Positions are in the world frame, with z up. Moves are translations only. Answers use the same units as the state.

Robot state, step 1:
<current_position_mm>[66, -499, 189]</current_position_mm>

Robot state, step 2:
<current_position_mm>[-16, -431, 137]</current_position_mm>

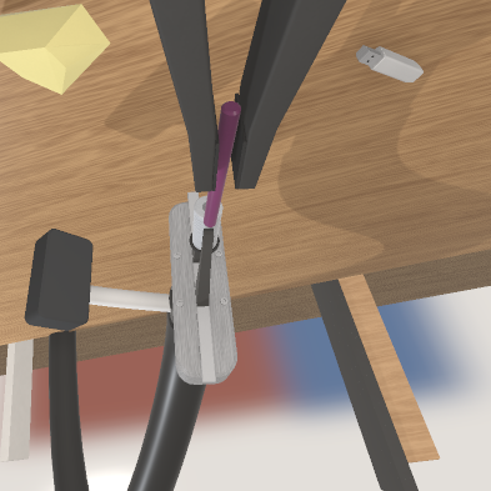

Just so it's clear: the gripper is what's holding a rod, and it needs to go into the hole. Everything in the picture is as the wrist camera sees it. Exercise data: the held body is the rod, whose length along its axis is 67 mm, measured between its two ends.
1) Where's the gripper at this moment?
[-16, -431, 137]
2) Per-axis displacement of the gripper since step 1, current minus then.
[-82, 68, -52]
